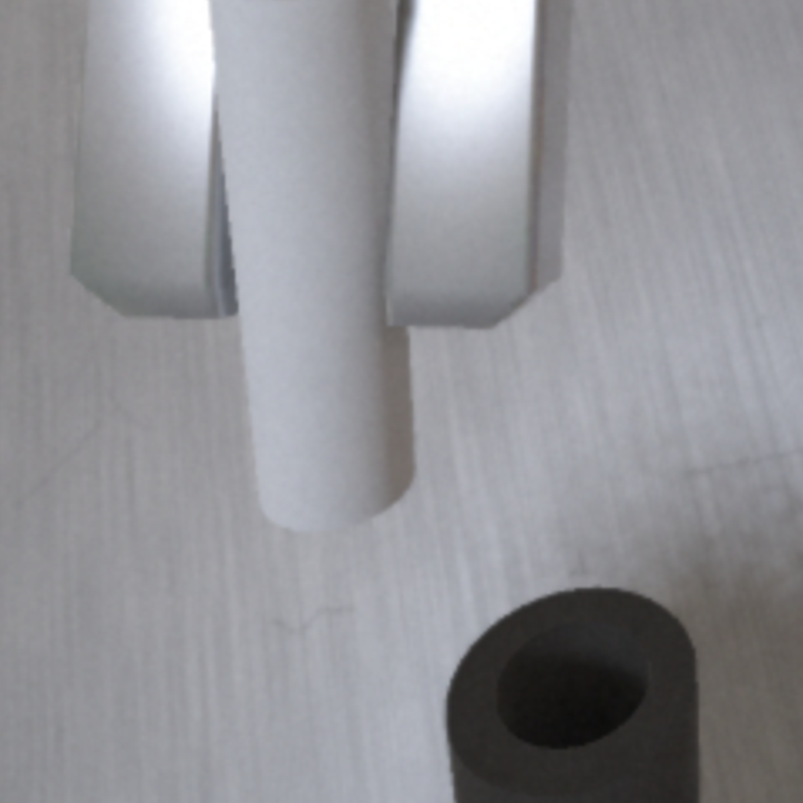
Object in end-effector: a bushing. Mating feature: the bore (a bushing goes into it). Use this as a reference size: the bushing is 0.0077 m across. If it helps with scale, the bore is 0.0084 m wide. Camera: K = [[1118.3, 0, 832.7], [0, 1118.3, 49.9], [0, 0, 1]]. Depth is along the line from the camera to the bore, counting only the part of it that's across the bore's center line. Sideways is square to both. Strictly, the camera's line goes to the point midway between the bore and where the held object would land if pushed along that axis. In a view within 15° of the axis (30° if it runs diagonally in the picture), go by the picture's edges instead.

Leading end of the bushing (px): x=339, y=479
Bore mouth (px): x=573, y=680
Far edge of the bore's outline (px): x=562, y=624
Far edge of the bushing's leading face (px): x=340, y=435
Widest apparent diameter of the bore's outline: 160 px
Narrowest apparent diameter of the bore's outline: 120 px
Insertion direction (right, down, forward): [-0.02, 0.95, 0.31]
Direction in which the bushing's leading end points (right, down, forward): [-0.07, 0.95, 0.31]
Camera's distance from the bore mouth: 7.3 cm
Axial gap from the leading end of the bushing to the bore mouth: 12.0 mm
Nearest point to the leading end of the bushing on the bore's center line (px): x=561, y=502
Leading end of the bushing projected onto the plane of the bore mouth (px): x=364, y=655

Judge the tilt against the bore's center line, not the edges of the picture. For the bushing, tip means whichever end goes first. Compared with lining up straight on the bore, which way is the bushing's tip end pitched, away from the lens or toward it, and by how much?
Away from the lens, 2°

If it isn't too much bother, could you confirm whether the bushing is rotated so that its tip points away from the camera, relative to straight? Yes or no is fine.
Yes

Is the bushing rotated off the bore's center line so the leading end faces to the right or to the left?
Left

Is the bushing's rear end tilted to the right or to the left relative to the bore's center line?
Right

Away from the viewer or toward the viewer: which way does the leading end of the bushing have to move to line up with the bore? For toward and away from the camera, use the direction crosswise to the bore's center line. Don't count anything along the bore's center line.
Toward

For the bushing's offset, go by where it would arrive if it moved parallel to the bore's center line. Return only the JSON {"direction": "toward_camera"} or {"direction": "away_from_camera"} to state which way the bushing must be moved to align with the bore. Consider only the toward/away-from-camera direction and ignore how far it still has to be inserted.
{"direction": "toward_camera"}

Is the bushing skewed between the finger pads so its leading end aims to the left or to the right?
Left
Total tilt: 3 degrees
